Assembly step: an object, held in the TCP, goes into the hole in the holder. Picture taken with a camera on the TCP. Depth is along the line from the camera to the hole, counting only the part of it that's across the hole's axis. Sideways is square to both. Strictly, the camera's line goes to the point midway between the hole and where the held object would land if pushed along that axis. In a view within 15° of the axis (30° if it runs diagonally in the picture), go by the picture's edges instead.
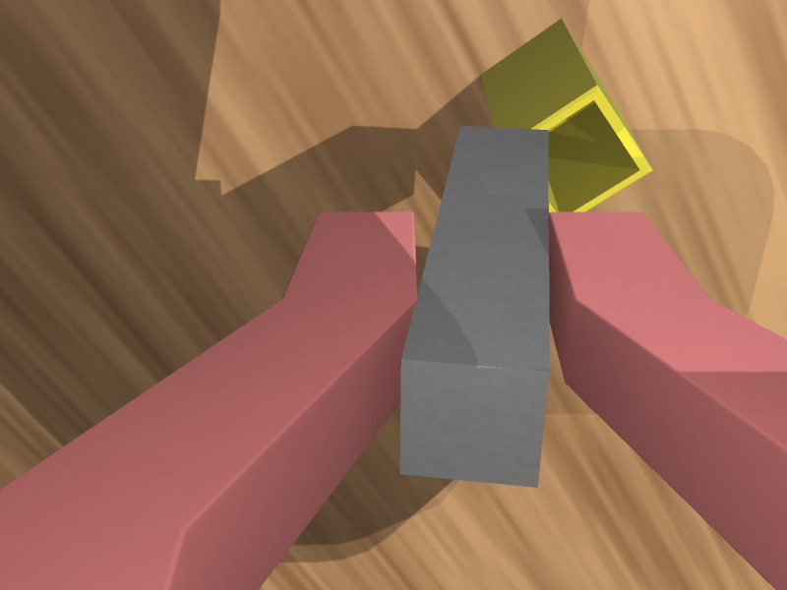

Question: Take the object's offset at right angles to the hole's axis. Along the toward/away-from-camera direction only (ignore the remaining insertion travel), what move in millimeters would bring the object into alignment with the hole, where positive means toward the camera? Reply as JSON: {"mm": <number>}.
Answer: {"mm": -4.6}

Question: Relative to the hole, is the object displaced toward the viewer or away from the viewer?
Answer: Toward the viewer

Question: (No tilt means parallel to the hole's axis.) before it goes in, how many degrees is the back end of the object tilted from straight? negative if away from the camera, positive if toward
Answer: +7°

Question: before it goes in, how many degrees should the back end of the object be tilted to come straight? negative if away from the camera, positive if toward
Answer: -7°

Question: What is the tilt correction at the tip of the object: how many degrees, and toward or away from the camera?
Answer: 7° toward the camera

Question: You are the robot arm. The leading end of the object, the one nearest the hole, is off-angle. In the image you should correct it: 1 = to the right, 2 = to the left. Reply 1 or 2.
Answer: 2

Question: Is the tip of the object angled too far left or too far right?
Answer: Too far right

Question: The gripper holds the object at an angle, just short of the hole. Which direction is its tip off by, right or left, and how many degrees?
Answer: Right, 6 degrees

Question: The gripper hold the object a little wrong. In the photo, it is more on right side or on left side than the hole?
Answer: Left side
